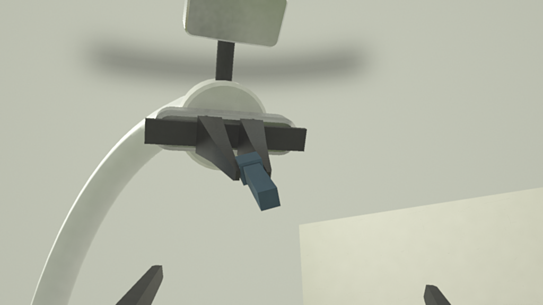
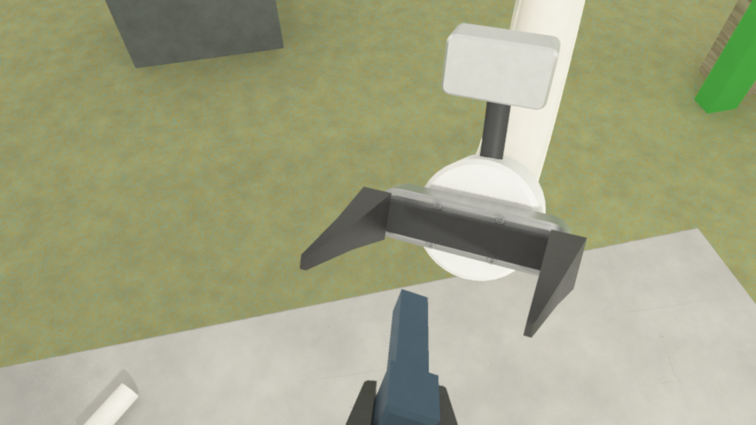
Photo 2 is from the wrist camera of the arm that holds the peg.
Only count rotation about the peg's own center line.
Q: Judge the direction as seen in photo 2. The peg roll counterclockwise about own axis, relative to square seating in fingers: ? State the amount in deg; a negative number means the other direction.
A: -16.8
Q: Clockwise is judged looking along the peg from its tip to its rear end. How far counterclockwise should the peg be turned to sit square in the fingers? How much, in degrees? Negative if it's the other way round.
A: -16.8
